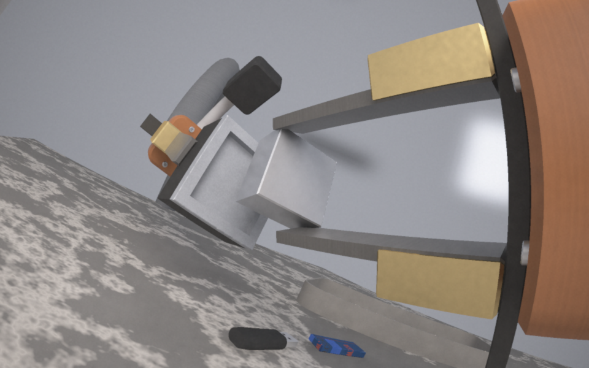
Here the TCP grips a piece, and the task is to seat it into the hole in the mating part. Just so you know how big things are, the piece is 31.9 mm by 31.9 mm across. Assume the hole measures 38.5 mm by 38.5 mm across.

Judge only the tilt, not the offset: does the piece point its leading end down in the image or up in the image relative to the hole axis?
Down
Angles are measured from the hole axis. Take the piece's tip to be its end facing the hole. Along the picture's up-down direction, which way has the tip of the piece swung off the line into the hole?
Downward
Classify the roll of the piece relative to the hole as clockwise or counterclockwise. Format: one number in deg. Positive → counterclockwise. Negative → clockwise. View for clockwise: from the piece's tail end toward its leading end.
6.0
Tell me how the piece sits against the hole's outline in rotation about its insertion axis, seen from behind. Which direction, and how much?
Counterclockwise, 6.0 degrees
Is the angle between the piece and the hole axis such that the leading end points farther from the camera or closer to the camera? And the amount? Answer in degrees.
5.9° farther
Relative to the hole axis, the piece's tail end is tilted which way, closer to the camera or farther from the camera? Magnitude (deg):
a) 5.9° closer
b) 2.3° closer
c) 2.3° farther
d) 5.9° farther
a
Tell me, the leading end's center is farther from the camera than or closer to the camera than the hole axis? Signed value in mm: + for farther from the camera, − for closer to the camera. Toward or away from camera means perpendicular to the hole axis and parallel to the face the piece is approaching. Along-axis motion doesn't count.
8
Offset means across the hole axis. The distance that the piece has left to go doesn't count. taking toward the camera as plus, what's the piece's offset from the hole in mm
-8 mm
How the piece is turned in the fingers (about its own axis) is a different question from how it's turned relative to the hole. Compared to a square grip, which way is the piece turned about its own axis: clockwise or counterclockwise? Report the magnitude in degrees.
28.6° clockwise
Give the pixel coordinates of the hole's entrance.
(239, 184)
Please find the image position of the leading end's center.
(276, 185)
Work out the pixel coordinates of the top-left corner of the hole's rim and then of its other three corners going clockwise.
(230, 130), (280, 174), (249, 235), (189, 195)
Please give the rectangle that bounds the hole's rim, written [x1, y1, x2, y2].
[189, 130, 280, 235]
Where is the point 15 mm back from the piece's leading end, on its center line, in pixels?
(294, 178)
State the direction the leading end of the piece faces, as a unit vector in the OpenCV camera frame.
[-0.57, 0.19, 0.80]
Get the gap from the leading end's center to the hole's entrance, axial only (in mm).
19
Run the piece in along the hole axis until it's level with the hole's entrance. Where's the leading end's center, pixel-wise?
(253, 186)
